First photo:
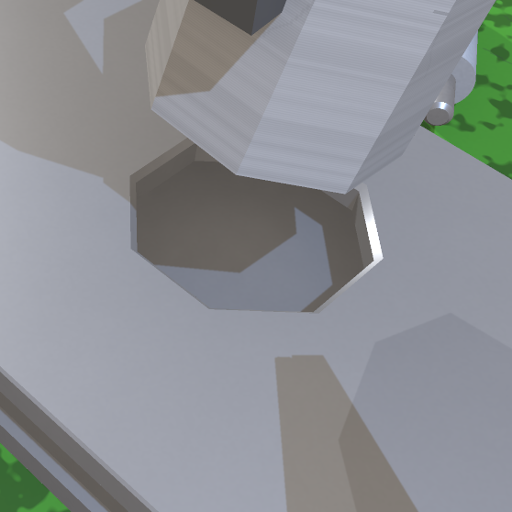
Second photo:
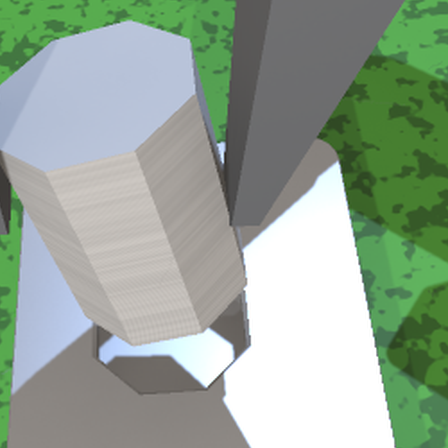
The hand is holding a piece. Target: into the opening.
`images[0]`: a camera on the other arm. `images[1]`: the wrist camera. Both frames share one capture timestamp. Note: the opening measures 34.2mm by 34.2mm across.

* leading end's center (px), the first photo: [271, 99]
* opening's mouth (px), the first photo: [252, 215]
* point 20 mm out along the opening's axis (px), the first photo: [278, 109]
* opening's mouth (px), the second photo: [170, 323]
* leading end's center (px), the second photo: [163, 274]
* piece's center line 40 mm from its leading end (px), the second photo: [102, 122]
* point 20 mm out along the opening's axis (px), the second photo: [163, 272]
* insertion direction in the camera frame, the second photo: [0.06, 0.50, 0.87]
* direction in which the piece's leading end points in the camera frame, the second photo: [0.24, 0.55, 0.80]
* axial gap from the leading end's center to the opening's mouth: 20.8 mm
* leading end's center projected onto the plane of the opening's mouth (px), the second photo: [170, 327]
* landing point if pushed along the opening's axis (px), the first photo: [245, 211]

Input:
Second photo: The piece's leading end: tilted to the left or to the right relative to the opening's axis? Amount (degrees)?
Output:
right, 10°

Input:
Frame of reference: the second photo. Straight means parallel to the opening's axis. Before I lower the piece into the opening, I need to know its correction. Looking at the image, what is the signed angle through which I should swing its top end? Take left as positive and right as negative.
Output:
-10°

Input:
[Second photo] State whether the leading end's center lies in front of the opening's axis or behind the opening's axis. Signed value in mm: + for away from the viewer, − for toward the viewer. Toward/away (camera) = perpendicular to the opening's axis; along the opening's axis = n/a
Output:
-1.3

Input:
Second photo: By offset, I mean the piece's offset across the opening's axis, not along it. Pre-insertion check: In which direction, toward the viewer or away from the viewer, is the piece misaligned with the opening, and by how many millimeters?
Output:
Toward the viewer, 1.3 mm

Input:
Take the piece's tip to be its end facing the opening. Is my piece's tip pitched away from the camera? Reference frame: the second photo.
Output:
No.
